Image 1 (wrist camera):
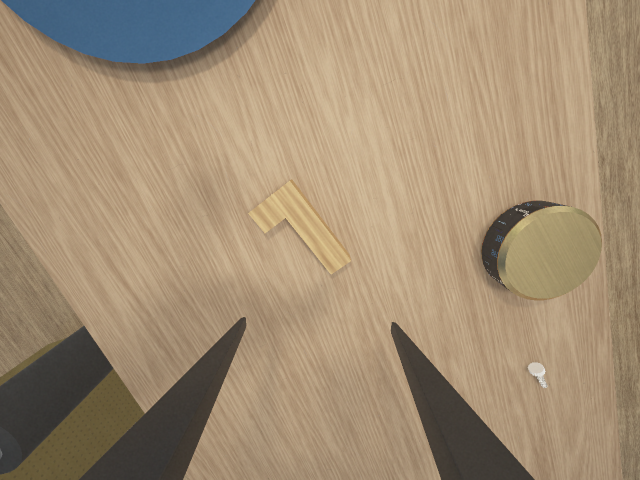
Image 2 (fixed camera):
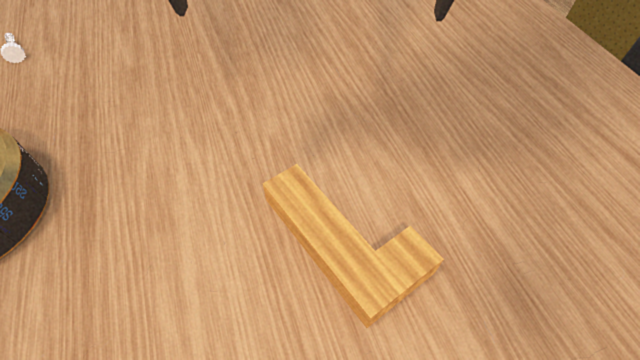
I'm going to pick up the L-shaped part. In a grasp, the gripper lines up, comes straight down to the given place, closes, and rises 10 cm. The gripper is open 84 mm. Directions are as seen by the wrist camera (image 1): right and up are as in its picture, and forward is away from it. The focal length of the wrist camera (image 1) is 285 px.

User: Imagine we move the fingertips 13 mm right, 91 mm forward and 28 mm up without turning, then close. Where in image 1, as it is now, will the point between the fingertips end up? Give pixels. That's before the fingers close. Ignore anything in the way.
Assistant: (333, 263)

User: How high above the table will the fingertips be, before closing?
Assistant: 21 mm

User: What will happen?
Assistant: The fingers miss it, and close on air.
